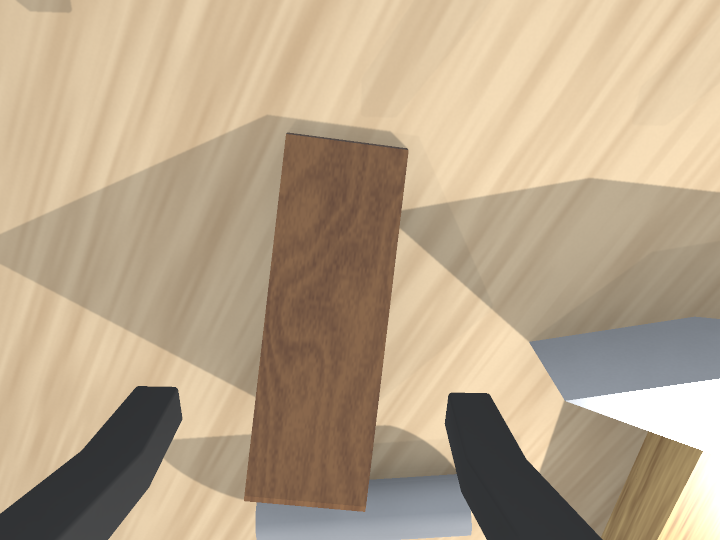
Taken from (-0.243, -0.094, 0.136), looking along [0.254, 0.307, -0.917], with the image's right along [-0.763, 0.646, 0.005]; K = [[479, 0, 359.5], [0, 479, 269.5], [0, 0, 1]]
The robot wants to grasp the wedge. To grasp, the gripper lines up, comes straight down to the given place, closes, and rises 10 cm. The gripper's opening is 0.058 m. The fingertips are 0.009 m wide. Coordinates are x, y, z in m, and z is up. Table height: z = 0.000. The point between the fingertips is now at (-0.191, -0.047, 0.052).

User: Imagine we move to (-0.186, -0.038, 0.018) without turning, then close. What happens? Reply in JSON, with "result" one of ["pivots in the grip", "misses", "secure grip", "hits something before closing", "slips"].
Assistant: {"result": "secure grip"}
